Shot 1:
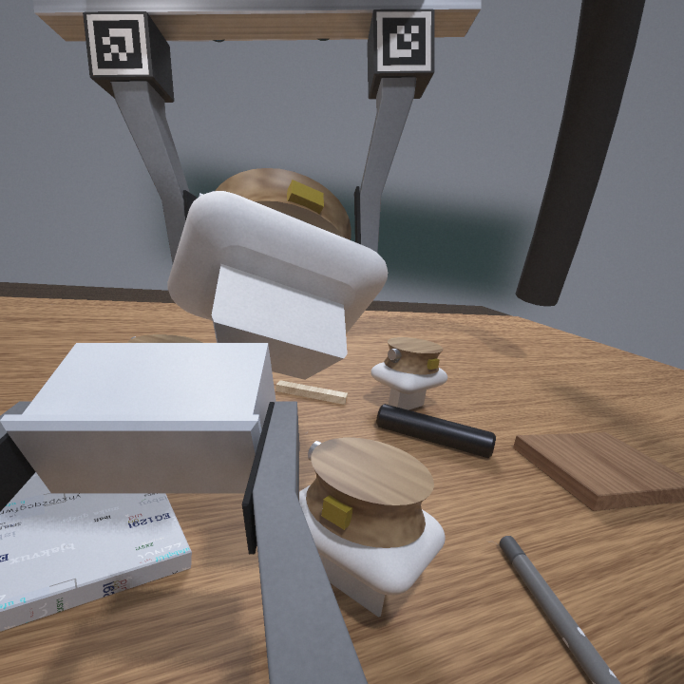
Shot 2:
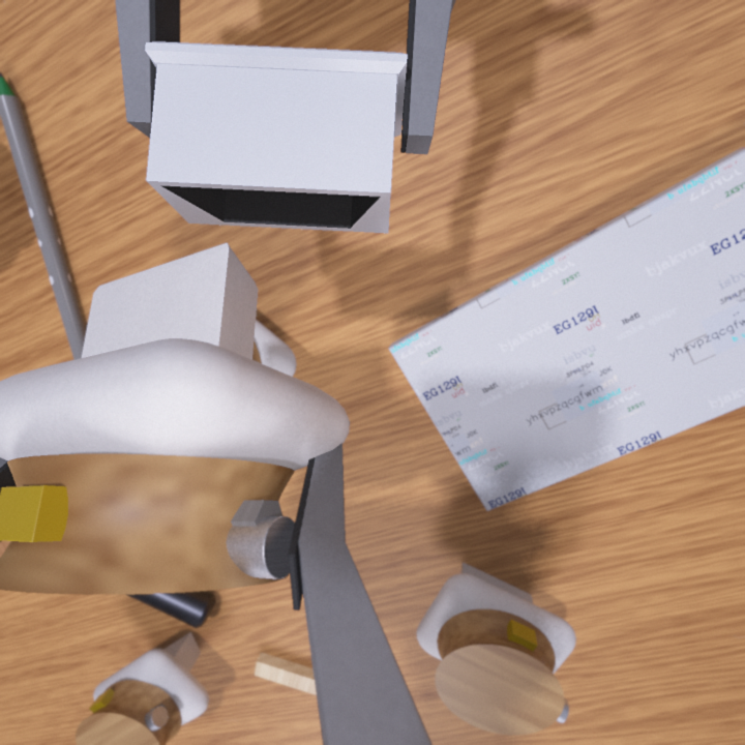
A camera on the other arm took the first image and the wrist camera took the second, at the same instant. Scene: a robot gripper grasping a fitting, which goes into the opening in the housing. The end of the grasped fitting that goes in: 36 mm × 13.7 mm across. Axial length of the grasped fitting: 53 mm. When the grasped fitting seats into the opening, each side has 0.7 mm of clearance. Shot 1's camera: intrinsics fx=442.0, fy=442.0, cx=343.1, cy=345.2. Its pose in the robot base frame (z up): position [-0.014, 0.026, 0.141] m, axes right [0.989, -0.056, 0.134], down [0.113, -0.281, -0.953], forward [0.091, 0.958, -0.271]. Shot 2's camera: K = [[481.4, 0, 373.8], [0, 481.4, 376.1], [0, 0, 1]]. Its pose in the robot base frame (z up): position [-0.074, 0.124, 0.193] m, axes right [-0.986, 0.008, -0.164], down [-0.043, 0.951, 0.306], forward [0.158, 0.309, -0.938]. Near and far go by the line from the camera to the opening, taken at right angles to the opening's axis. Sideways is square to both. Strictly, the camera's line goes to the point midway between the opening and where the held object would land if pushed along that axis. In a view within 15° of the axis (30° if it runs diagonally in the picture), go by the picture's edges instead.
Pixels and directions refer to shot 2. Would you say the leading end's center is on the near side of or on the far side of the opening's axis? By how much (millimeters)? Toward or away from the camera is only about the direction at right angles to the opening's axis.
11.1 mm to the far side
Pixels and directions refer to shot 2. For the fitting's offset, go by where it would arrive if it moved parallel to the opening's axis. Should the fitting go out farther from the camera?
No
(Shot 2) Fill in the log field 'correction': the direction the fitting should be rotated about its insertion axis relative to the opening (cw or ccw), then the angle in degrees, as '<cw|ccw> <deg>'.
cw 28
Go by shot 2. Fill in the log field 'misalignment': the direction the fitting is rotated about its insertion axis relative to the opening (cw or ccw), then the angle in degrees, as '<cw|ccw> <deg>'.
ccw 28
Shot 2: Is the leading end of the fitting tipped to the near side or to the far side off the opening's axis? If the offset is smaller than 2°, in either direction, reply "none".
far side
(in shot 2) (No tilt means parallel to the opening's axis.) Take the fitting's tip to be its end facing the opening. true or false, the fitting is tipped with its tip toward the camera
false
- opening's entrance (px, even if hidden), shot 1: (181, 374)
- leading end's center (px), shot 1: (273, 356)
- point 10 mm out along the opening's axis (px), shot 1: (193, 346)
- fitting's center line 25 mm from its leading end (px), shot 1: (277, 288)
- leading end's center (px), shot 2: (186, 281)
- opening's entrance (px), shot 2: (279, 209)
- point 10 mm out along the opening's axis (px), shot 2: (275, 262)
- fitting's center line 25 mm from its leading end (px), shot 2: (169, 405)
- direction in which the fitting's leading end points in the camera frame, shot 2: [0.01, -0.96, 0.28]
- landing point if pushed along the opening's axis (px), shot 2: (191, 216)
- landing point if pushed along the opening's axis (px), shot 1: (266, 391)
